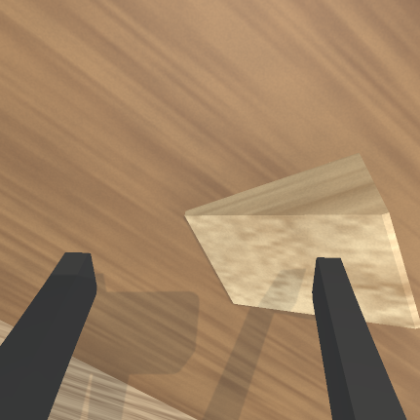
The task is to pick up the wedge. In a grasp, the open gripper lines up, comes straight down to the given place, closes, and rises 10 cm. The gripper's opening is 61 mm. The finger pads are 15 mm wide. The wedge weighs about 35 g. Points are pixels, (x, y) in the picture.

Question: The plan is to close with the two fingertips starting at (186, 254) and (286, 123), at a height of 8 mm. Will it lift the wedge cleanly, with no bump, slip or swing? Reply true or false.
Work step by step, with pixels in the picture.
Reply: Way in: clear.
The fingers overlap it by 9 mm from their tips.
They meet a corner or a slope.
That's too steep for friction to hold.
Answer: false
